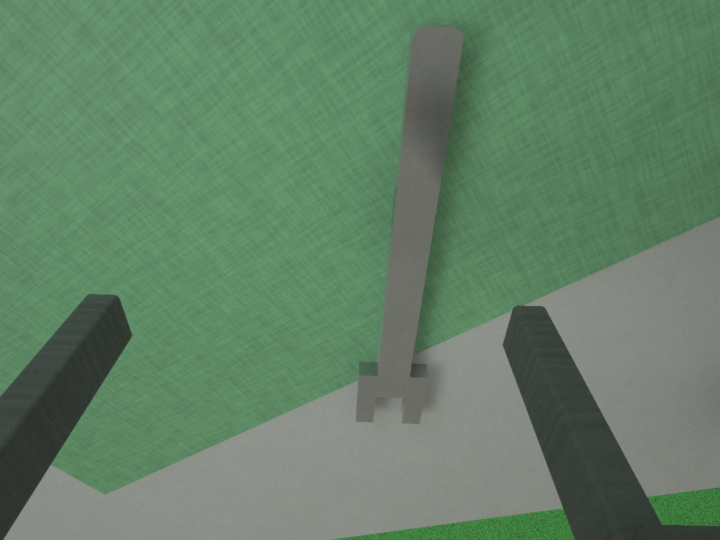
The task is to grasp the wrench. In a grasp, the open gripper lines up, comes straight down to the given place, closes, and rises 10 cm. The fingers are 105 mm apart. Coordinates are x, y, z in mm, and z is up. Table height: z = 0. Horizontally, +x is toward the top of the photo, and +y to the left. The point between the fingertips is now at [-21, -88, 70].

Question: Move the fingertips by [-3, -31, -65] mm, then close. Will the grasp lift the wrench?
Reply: Yes

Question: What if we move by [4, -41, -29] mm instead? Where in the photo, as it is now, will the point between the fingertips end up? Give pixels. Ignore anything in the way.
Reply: [449, 254]

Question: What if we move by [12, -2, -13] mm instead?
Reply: [325, 260]

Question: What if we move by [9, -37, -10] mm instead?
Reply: [448, 274]

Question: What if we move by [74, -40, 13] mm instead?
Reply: [537, 21]
